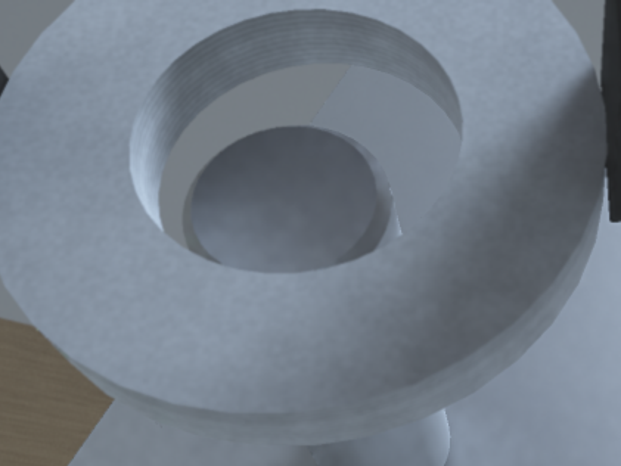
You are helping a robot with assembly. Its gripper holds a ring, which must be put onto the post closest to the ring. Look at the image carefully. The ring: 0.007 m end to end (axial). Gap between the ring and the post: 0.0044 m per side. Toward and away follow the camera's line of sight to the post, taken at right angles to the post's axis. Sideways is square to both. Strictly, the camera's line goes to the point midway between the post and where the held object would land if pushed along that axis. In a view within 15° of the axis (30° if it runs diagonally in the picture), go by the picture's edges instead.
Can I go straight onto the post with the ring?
Not yet. Shift the ring 3 mm to the left. Then guide it straight on.
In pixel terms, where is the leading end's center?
(314,181)
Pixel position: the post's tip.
(284,199)
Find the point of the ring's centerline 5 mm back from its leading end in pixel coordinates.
(302,146)
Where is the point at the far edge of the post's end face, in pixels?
(258,131)
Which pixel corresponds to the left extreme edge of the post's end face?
(193,228)
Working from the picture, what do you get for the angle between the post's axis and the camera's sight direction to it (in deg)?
40
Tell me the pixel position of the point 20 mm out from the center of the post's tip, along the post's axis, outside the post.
(220,43)
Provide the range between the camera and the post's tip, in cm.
10.4 cm
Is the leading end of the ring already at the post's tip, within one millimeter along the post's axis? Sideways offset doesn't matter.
No
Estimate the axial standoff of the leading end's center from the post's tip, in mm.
3
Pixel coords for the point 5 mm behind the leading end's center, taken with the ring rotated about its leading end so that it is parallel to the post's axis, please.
(302,146)
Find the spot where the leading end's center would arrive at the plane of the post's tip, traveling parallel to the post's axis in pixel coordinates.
(322,203)
